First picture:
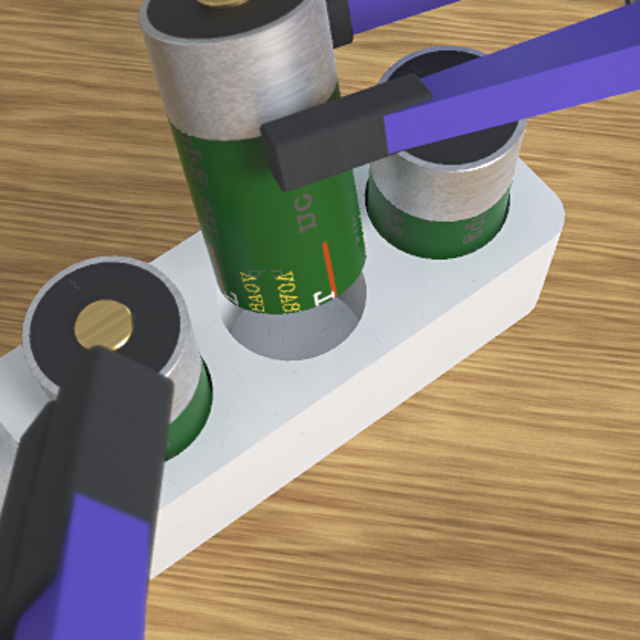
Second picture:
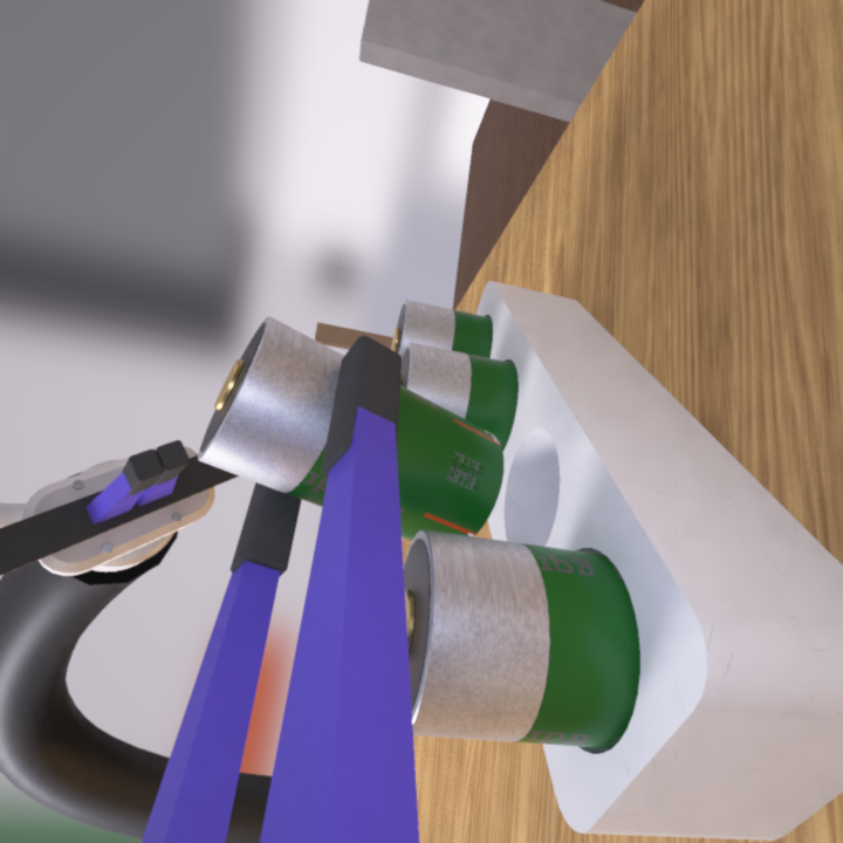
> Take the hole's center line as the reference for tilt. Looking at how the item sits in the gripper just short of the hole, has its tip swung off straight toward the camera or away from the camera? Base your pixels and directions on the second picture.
Its tip has swung 17° away from the camera.
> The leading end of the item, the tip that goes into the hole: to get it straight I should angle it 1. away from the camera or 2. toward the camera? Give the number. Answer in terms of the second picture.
2
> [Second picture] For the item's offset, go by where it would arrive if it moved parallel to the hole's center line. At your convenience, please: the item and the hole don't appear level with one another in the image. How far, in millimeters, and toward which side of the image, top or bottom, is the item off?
Toward the bottom, 1.4 mm
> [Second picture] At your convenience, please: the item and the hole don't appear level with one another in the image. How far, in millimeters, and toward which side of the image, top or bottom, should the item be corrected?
Toward the top, 1.4 mm
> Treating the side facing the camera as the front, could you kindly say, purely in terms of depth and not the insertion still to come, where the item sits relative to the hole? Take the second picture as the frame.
Behind it
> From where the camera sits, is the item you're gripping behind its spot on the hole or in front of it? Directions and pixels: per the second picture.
Behind
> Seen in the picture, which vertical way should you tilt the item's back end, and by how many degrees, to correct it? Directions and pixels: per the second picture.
Down, 13°
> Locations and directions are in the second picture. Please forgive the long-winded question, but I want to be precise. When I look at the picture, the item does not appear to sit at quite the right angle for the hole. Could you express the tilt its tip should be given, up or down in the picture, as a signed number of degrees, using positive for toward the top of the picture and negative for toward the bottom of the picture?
+13°
